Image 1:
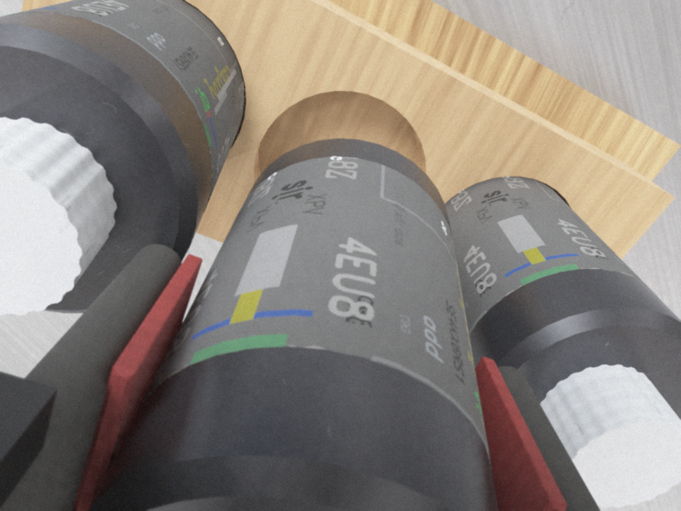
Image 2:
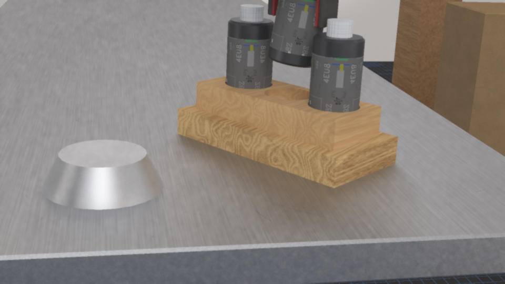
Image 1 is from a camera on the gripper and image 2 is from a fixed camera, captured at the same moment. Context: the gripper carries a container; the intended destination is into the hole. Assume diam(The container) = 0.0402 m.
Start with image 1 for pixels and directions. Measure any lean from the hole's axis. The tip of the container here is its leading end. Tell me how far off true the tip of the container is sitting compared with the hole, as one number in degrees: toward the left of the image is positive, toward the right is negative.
-8°

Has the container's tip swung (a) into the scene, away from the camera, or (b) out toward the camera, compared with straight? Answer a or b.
b

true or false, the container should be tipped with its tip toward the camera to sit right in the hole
false
